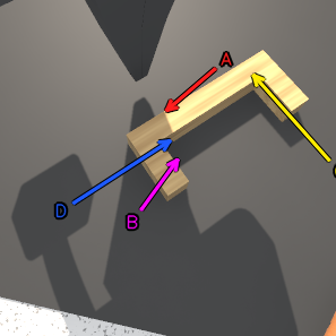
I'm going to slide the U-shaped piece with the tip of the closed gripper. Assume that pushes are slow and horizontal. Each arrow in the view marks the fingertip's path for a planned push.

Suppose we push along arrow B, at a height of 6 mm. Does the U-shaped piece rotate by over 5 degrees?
No
